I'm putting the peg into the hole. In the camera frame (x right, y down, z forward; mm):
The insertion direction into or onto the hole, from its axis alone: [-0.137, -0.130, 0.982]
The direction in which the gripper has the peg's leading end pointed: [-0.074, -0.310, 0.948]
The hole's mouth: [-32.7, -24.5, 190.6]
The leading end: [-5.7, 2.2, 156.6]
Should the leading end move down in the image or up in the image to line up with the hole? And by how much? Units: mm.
up, 21.9 mm
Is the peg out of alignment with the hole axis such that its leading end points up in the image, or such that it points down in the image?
up
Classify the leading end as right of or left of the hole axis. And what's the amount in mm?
right, 21.7 mm
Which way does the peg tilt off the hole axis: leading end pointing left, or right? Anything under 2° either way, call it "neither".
right
